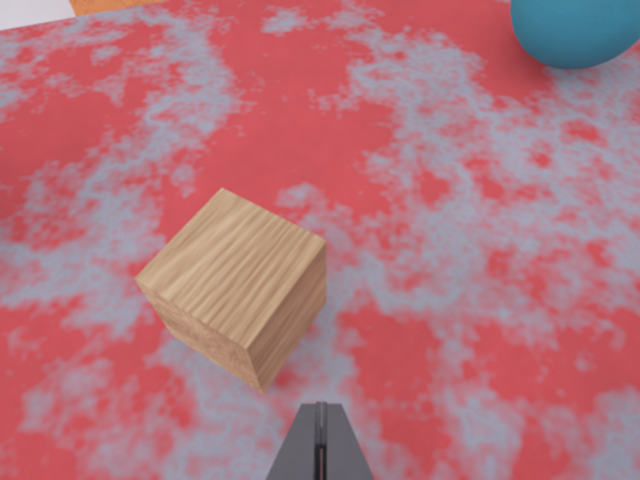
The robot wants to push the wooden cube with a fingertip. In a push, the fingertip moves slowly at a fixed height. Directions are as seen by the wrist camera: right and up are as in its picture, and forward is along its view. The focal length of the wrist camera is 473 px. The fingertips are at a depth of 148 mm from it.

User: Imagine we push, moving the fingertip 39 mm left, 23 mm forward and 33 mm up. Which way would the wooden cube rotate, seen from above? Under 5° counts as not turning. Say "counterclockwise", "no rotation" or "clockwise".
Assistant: clockwise

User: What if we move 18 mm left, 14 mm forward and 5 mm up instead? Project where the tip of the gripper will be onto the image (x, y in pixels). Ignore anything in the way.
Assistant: (269, 389)

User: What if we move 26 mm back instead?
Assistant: (321, 459)

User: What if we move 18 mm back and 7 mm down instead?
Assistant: (321, 472)

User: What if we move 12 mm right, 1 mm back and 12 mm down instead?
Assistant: (360, 459)

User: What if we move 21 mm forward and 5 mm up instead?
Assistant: (321, 383)
